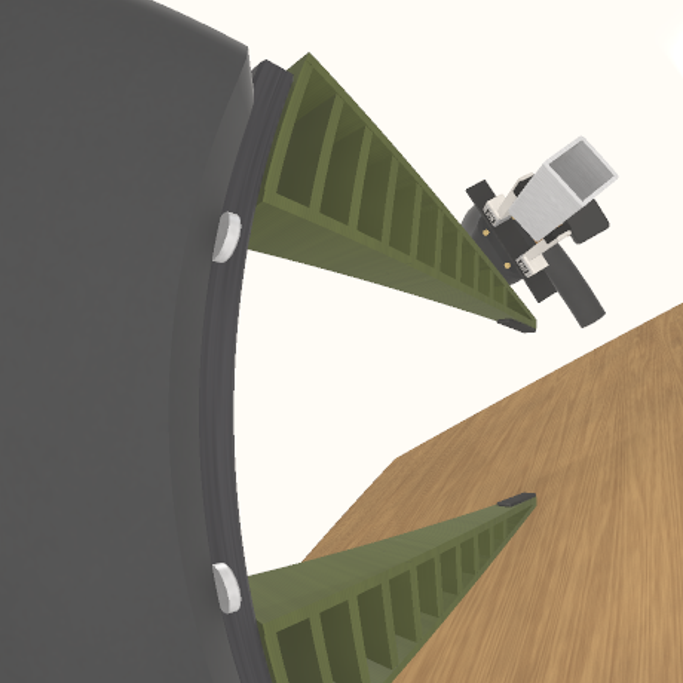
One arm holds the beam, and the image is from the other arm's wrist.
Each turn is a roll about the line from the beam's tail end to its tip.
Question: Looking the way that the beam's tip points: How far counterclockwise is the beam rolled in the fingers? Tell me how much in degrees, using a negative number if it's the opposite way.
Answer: -11
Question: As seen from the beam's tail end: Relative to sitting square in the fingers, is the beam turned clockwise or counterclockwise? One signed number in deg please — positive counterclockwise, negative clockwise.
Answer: -11
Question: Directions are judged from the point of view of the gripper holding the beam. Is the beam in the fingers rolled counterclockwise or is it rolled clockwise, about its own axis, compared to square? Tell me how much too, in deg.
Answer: Clockwise, 11°
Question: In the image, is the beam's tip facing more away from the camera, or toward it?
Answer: Toward
